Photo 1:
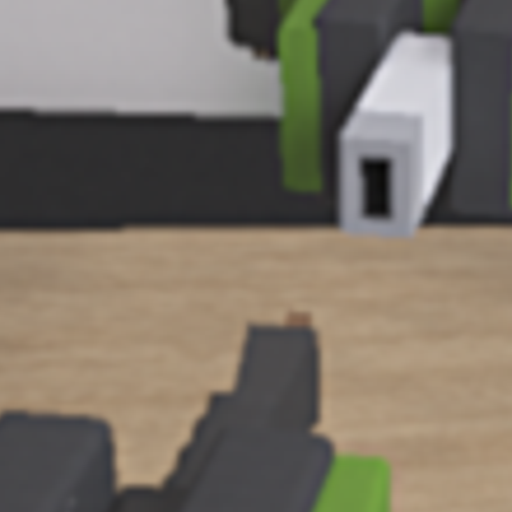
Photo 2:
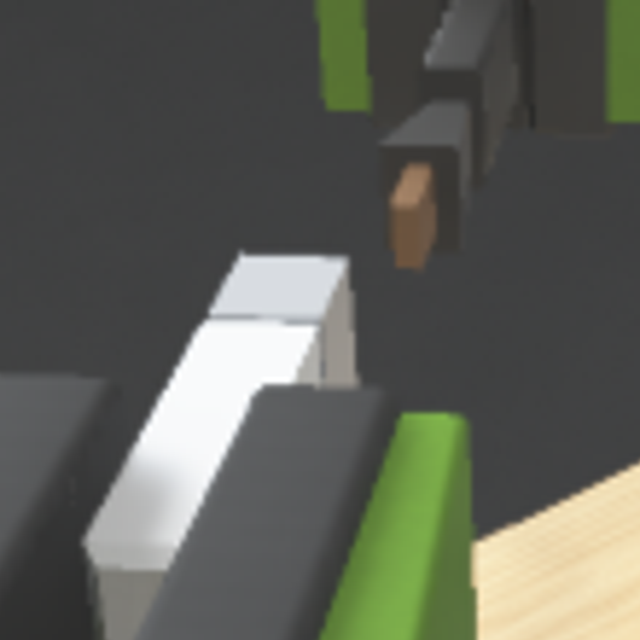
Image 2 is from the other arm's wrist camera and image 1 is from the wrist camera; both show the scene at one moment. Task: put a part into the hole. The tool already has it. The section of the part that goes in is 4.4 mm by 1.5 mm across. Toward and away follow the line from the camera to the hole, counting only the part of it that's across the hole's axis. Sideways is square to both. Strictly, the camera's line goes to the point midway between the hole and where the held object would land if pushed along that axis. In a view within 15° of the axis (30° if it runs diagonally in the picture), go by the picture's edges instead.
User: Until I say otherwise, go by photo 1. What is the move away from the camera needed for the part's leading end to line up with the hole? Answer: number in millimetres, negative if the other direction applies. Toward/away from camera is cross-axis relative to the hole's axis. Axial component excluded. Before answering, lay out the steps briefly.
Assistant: Photo 1: leading end at (302, 337), hole at (376, 188)
Photo 2: leading end at (405, 237), hole at (300, 327)
Let g be the gap along the axis, d the offset away from photo 1's camera, and s the offset to the right in photo 1
s ≈ 0.0 mm
In photo 1 it looks 11.5 mm out along the axis: 0.46 g + 0.89 d = 11.5
In photo 2 it looks 7.0 mm out along the axis: 0.57 g - 0.54 d - 0.62 s = 7.0
Solving: g = 16.5 mm, d = 4.4 mm
Answer: -4.4
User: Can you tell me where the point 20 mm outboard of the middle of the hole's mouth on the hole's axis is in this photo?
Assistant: (314, 312)
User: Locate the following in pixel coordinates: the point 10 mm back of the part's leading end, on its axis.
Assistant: (264, 414)
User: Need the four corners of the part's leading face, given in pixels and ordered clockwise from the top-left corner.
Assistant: (290, 309), (312, 310), (314, 366), (292, 364)
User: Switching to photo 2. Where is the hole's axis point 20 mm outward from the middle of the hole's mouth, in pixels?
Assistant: (384, 149)
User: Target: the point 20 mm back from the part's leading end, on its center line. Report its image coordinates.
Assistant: (467, 91)
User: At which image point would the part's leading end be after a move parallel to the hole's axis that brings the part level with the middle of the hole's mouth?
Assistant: (340, 395)
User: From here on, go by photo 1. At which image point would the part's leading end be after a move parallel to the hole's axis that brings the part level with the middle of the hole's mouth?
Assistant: (354, 233)
